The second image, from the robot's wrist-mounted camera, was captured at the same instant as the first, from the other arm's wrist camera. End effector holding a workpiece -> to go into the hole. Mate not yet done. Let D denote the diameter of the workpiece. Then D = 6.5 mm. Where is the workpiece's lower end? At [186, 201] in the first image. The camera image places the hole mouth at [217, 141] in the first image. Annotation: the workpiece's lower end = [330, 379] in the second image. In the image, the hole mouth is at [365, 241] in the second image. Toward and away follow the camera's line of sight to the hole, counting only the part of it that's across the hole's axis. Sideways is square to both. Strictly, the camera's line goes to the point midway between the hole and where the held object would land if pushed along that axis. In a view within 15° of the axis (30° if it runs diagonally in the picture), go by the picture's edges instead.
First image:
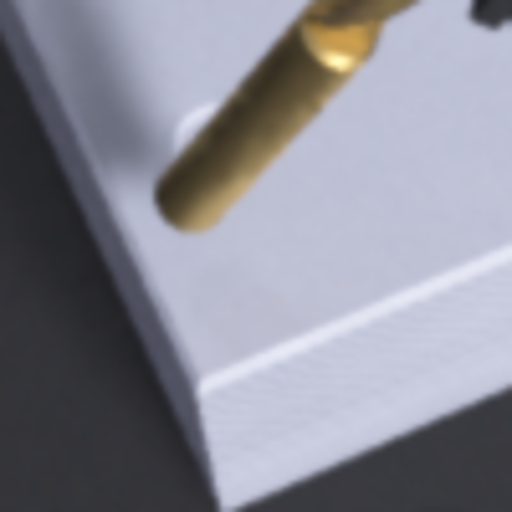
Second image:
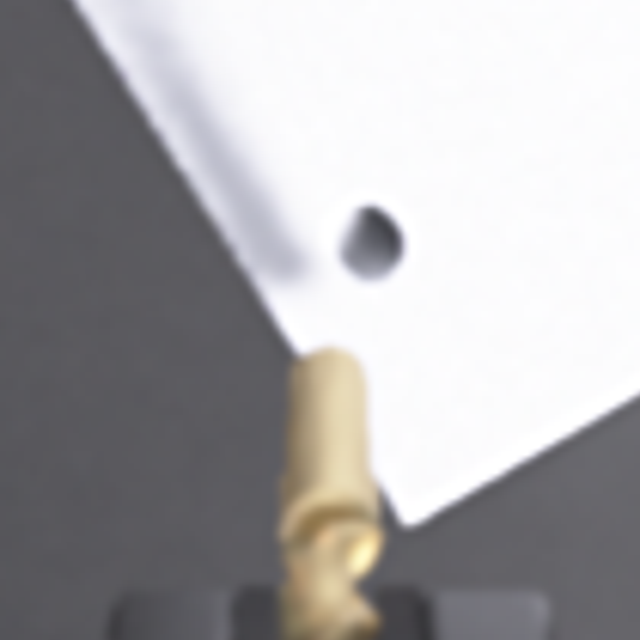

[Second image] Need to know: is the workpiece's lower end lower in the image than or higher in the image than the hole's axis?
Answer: Lower
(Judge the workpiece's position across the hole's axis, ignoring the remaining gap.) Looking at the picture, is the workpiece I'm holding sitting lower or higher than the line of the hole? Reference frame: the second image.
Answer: lower
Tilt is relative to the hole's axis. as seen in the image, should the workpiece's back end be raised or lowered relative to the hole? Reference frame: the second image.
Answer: it should be raised.
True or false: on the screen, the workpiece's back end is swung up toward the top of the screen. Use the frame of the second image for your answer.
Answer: False
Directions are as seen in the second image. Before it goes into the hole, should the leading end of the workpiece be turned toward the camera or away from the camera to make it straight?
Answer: toward
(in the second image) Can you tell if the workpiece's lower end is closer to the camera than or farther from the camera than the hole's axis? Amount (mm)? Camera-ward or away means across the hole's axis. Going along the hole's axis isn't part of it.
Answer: Farther, 5.6 mm
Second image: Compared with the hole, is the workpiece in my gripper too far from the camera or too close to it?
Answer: It's too far from the camera.
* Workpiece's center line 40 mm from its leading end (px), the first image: [349, 19]
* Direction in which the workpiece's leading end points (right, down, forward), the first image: [-0.40, 0.41, 0.82]
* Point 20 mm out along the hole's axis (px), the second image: [263, 297]
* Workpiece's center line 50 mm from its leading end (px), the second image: [330, 603]
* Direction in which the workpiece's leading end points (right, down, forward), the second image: [0.00, -0.20, 0.98]
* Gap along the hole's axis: 7.3 mm
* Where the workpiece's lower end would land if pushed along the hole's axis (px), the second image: [365, 356]
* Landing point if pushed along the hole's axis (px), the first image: [193, 237]
